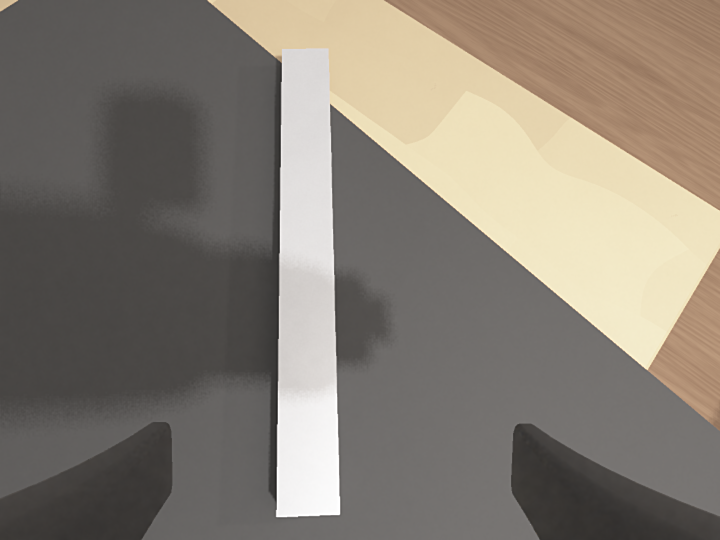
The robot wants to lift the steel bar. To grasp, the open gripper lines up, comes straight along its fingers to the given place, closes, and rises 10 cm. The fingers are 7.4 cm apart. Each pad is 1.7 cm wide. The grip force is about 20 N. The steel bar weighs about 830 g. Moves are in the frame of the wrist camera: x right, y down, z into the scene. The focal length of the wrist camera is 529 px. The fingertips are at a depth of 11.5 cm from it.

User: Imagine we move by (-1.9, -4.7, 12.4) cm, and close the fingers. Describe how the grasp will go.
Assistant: It's held firmly, and lifts cleanly.

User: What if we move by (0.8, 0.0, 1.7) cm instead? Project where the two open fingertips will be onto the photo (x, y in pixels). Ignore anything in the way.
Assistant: (227, 432) and (522, 433)

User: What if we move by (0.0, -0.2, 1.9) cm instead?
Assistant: (198, 424) and (490, 425)

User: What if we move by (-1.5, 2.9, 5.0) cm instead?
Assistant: (181, 493) and (419, 493)
